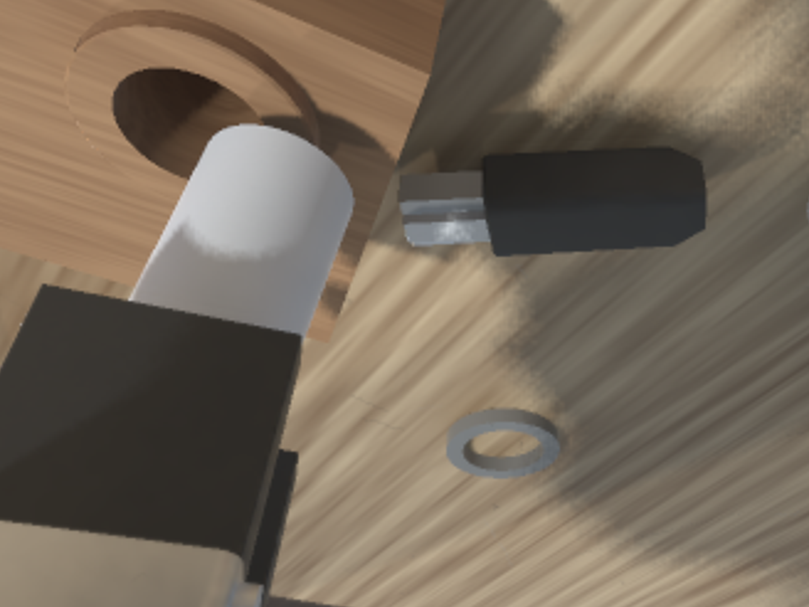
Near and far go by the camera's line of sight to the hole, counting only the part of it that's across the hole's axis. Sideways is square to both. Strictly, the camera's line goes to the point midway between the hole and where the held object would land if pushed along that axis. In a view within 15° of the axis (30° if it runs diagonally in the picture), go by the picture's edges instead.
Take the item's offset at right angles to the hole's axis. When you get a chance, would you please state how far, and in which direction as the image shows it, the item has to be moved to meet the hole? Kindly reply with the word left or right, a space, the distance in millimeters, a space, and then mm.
left 11.2 mm
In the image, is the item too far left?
No
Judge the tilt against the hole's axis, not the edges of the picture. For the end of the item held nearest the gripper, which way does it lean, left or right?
left
